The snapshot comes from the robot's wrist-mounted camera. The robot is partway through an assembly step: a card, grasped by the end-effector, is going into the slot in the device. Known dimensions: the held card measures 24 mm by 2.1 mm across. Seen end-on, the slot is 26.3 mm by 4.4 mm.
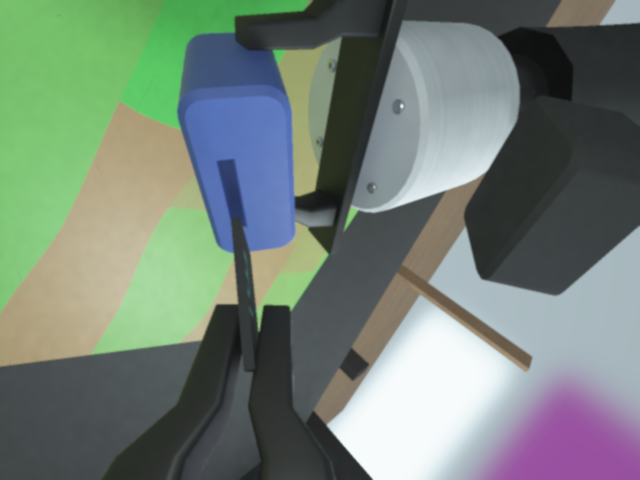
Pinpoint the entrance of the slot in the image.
(232, 198)
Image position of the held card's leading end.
(241, 238)
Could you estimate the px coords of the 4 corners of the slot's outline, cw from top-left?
(216, 161), (232, 160), (246, 227), (232, 229)
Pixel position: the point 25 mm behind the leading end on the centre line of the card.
(251, 339)
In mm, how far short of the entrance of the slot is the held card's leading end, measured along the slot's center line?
20.6 mm
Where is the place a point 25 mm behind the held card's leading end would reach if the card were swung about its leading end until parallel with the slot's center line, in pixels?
(249, 327)
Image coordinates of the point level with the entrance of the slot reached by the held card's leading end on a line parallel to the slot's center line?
(237, 187)
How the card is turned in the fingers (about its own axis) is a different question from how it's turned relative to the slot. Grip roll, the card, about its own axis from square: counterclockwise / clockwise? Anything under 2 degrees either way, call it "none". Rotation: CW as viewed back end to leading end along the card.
Clockwise
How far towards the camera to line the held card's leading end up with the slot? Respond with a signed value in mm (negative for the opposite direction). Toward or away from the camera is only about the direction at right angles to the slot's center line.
-4.0
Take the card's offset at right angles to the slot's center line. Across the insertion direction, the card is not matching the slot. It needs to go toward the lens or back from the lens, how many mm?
Back from the lens, 4.0 mm.
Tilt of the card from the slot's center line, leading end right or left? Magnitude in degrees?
Left, 1 degree
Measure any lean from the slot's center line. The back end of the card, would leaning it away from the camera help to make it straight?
No
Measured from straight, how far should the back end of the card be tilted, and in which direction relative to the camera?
19°, toward the camera
